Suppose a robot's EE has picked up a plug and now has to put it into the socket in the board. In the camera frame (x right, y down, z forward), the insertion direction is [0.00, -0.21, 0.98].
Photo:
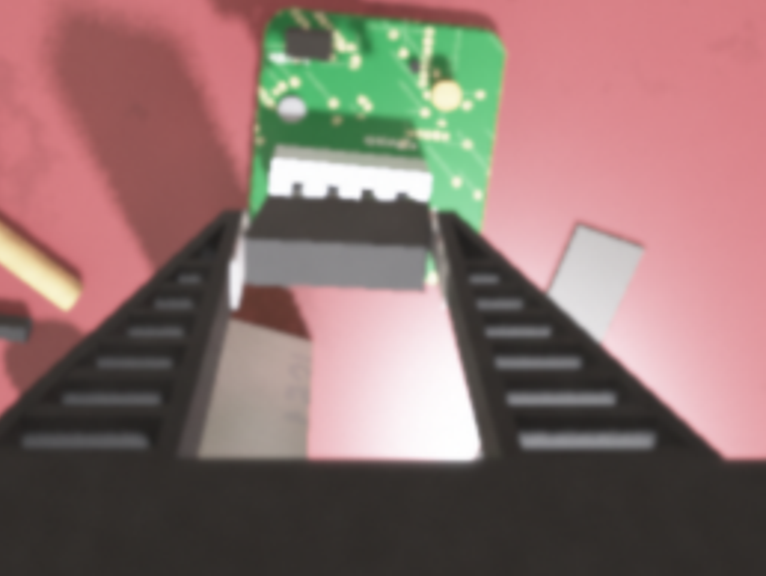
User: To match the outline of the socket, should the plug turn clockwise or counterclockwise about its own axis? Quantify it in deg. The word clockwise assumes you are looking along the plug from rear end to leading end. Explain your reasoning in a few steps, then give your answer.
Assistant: Across its leading end, its midline runs from (292, 196) to (416, 201)
Matched to the socket, that would run from (293, 190) to (416, 207)
So it's rolled about 6° counterclockwise
Answer: 6° clockwise

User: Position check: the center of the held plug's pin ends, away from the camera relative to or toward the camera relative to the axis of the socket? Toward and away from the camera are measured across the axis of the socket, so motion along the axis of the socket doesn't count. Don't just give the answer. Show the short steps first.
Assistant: Leading end at (354, 198), socket at (349, 192)
Gap along the axis ≈ 16.0 mm
Pushed straight in, it lands at (353, 175)
Its miss has a component of 17.6 px toward the camera
Scale that way ≈ 4.17 px/mm
Offset = 17.6 / 4.17 = 4.2 mm
Answer: toward

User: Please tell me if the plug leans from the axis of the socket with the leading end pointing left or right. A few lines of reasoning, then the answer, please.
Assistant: Leading end at (354, 198)
30 mm back along its center line: (336, 255)
If it were straight, that would be at (356, 254)
The difference has a component of 20.3 px left
At about 5.47 px/mm, that's 20.3 / 5.47 = 3.7 mm
Its rear end leans asin(3.7 / 30) = 7° that way, so its leading end points right
Answer: right

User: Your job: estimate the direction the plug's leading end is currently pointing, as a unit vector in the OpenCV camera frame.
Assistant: [0.12, -0.21, 0.97]

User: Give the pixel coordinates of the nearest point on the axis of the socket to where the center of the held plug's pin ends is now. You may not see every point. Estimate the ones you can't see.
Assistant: (350, 217)
